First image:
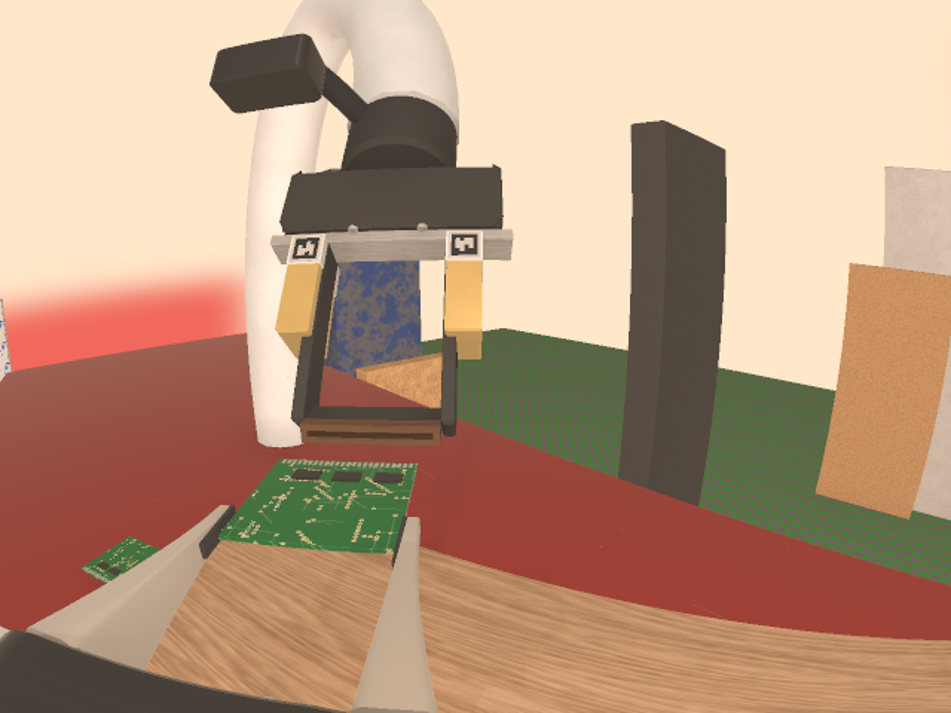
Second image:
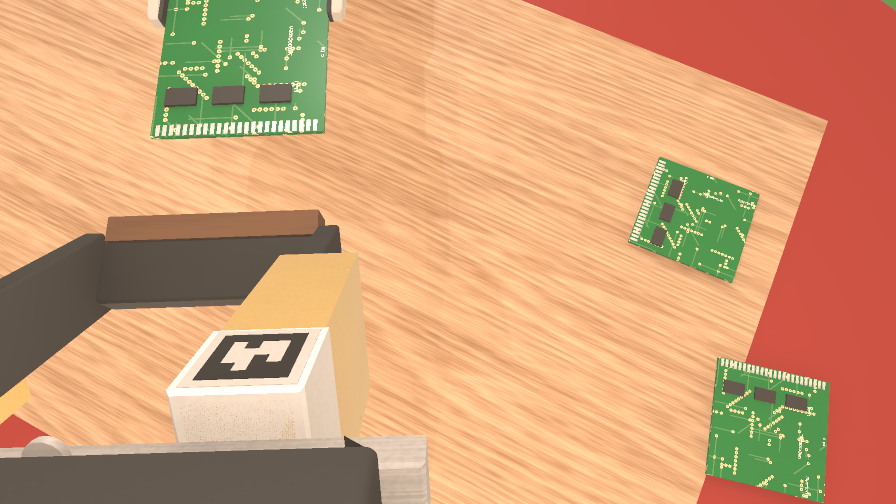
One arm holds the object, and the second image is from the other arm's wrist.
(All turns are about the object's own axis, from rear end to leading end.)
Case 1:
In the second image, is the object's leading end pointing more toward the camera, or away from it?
toward
